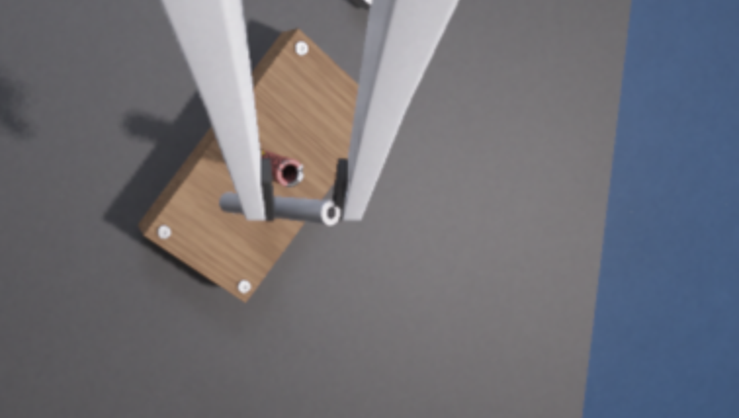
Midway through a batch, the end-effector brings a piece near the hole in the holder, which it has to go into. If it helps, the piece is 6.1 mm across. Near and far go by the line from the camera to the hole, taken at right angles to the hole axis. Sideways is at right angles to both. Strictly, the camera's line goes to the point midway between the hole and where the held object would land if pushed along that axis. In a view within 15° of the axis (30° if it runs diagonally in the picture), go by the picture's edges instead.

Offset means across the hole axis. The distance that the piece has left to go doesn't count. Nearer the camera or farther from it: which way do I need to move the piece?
Farther from it.

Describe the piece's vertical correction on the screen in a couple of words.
Move it up

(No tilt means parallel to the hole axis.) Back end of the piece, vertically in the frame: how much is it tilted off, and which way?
13.9°, up

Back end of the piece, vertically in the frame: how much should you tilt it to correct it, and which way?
13.9°, down

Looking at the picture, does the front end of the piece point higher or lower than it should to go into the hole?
lower

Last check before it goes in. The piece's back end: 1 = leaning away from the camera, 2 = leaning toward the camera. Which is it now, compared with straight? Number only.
1
